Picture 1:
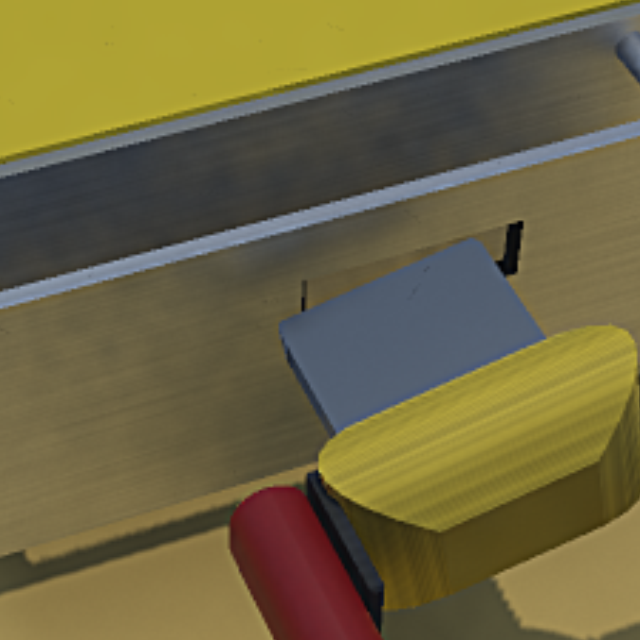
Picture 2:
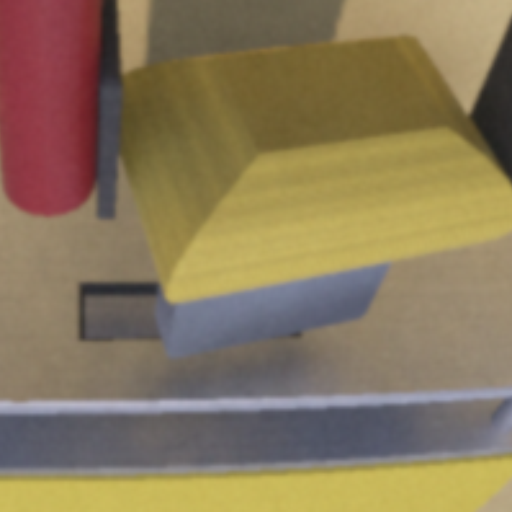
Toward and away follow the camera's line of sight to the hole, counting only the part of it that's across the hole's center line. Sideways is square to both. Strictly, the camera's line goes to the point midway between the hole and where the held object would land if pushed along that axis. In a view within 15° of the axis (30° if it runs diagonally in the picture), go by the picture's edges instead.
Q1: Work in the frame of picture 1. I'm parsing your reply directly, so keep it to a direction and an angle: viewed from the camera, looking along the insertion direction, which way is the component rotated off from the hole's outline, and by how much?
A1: counterclockwise 11.7°
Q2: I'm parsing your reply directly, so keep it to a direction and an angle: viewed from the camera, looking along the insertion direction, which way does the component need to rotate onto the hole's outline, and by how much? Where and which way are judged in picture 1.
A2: clockwise 11.7°
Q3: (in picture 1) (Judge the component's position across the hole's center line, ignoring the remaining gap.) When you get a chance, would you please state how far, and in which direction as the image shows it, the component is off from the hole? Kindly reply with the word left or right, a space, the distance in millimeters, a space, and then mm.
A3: left 5.3 mm
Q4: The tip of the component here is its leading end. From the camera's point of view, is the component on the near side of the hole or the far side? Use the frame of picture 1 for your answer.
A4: The near side.
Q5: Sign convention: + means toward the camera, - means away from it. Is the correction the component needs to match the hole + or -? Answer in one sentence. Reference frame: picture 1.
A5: The correction is -.
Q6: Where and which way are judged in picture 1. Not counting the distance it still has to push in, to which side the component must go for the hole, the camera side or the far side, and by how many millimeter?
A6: To the far side, 10.3 mm.
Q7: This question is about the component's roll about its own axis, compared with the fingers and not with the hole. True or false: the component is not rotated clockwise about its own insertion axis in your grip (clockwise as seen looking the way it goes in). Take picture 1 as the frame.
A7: True
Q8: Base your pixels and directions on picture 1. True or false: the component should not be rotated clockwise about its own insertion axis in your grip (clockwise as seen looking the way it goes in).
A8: False
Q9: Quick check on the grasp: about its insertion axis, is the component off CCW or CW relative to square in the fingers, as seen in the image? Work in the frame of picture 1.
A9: CCW
